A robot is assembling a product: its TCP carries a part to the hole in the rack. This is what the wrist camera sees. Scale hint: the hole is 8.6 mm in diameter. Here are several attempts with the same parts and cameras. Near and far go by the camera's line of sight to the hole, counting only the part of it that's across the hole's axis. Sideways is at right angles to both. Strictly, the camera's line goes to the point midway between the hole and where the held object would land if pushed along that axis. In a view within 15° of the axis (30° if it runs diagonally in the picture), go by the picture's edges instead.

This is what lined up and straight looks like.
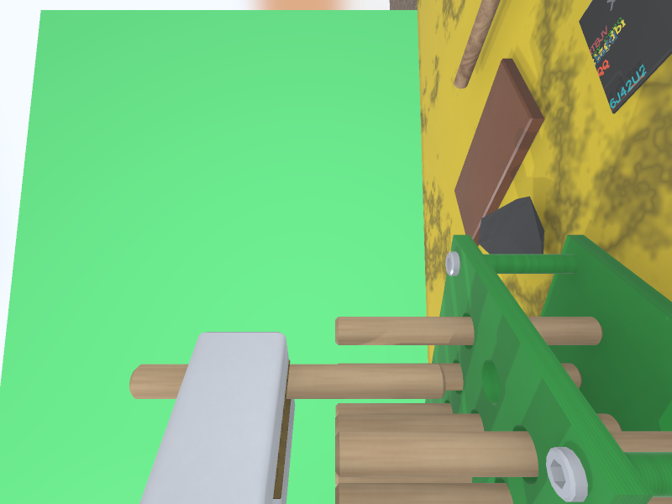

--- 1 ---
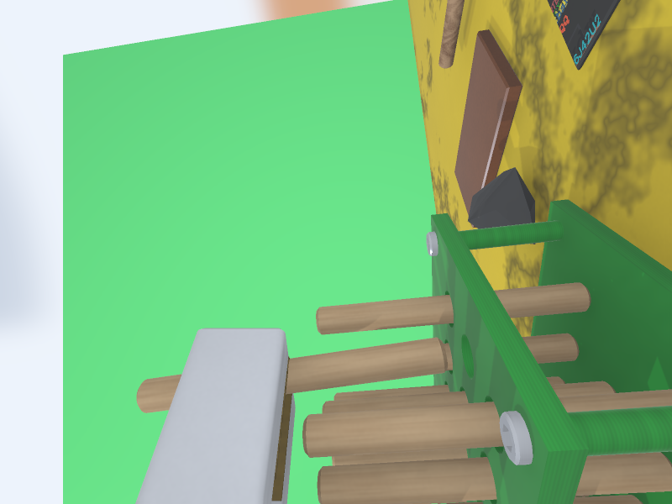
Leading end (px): (444, 354)
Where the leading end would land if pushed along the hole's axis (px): (471, 352)

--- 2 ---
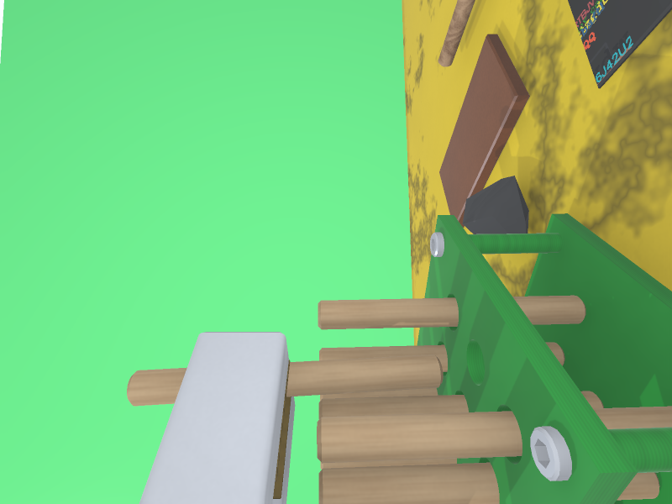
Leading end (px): (438, 370)
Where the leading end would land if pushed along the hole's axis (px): (467, 369)

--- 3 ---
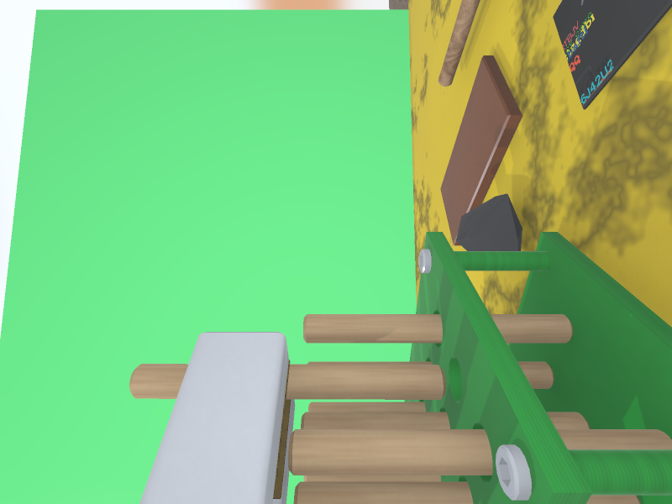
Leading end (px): (442, 382)
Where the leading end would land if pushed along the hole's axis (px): (454, 382)

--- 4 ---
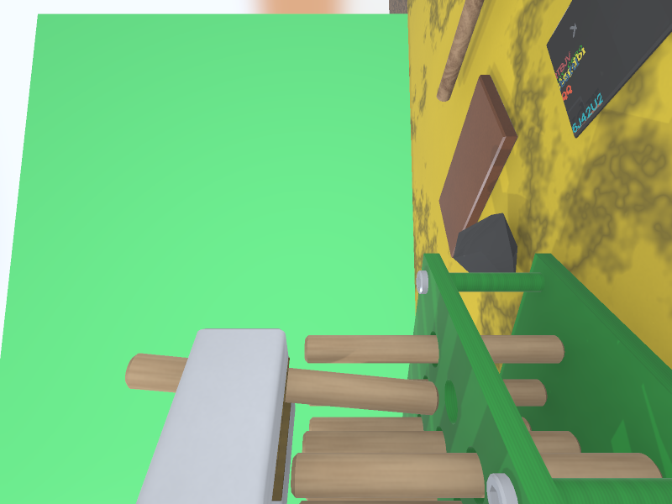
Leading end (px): (434, 398)
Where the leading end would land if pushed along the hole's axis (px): (448, 398)

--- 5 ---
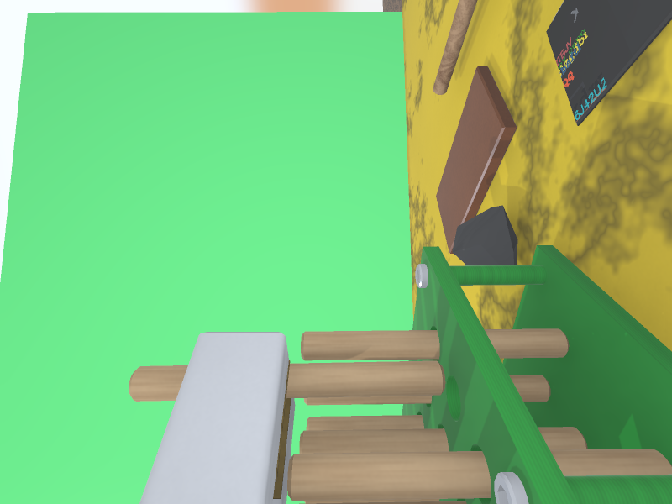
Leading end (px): (441, 377)
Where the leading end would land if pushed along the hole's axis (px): (451, 377)

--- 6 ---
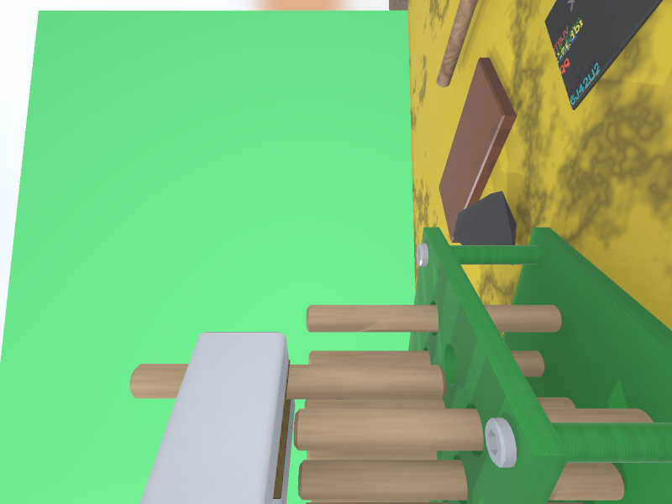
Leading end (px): (442, 382)
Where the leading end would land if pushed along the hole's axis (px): (456, 382)

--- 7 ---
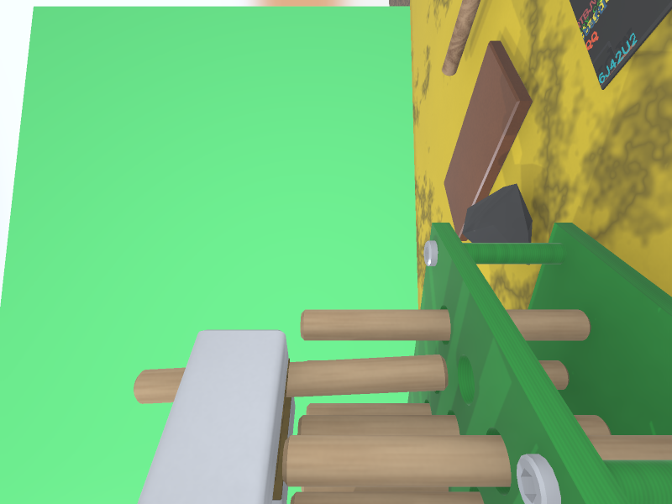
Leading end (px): (445, 371)
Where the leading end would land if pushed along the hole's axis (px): (458, 371)
